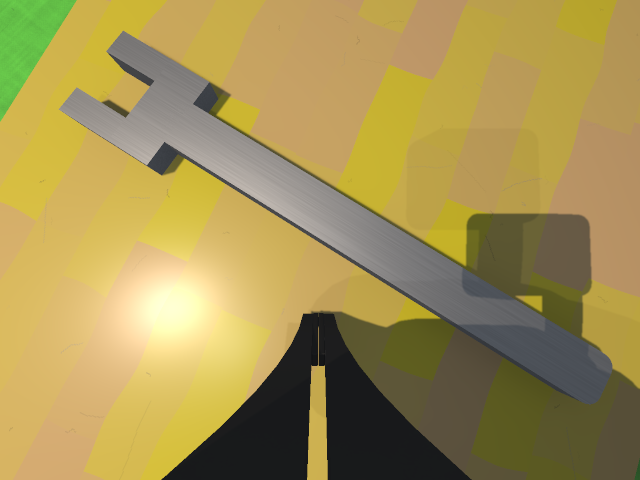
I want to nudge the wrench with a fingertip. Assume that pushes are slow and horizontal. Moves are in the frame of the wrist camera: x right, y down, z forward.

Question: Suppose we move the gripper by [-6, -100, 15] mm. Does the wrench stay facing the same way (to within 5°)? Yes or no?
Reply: No
